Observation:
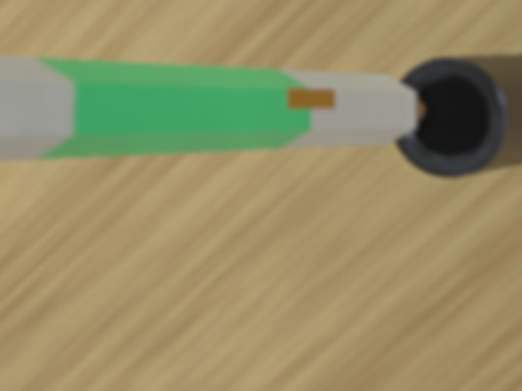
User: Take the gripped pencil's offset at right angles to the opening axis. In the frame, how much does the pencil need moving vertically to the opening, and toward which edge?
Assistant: 1.2 mm, toward the bottom edge

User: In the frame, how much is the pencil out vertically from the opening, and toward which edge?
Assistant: 1.2 mm, toward the top edge

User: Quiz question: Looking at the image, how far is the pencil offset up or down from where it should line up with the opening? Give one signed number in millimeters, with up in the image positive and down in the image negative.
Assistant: +1.2 mm

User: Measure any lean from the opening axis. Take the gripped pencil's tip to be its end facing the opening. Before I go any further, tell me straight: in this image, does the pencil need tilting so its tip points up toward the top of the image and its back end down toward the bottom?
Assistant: Yes

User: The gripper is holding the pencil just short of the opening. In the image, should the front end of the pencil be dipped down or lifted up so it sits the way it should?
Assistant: up
